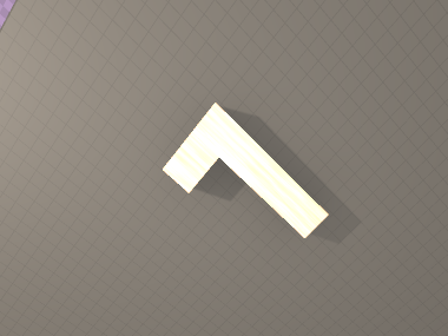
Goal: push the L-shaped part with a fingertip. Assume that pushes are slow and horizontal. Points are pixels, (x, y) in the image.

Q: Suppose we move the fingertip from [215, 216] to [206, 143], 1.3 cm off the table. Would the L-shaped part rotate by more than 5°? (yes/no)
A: yes
